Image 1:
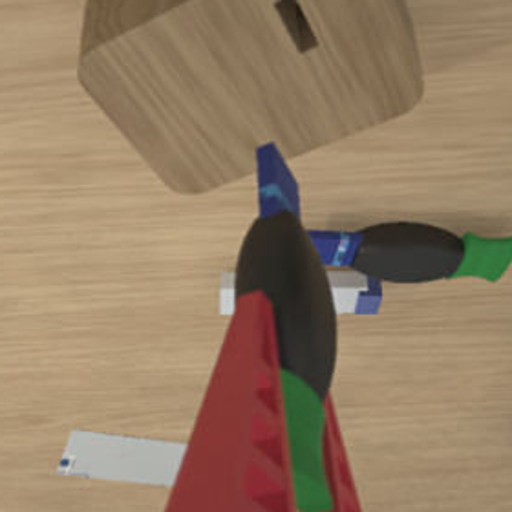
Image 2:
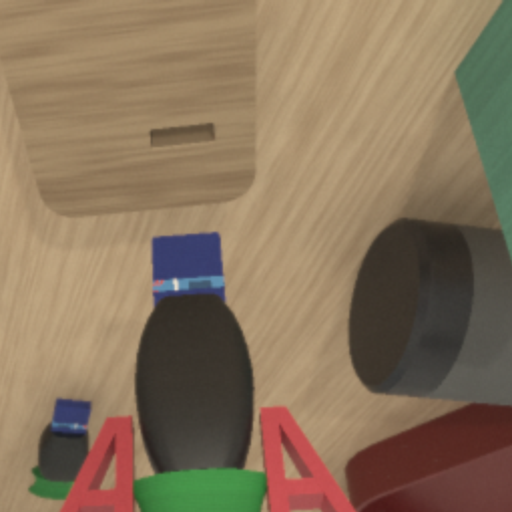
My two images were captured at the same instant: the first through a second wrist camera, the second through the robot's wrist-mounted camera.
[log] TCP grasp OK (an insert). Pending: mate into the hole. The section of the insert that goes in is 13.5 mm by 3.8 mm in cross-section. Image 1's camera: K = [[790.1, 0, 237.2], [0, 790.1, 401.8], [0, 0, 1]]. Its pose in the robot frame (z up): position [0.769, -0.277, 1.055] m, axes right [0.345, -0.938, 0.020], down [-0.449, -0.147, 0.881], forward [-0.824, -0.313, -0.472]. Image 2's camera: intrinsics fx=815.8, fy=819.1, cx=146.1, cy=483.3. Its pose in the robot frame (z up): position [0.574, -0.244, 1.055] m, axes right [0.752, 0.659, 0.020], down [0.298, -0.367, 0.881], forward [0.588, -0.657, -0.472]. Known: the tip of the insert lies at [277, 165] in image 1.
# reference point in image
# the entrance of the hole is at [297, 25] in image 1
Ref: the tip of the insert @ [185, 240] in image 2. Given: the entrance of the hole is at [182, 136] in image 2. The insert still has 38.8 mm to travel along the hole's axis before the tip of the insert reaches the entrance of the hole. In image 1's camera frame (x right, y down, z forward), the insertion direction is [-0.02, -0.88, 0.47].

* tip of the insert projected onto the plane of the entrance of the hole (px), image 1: [270, 39]
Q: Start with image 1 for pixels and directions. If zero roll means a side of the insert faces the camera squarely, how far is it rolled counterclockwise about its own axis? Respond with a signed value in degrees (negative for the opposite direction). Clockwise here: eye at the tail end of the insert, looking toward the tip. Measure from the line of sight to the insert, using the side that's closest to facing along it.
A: 21
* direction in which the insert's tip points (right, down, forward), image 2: [-0.02, -0.88, 0.47]
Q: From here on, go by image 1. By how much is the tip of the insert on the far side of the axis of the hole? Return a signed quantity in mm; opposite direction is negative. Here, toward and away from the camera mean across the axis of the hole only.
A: 2.8
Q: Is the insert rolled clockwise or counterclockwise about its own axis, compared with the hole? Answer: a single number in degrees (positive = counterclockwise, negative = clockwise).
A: -2
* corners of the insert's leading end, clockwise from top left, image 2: [152, 236], [218, 231], [218, 245], [154, 249]
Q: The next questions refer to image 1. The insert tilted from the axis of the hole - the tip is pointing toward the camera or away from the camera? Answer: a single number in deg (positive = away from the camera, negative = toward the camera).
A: 0
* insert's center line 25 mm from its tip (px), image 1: [283, 263]
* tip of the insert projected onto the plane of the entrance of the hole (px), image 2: [178, 110]
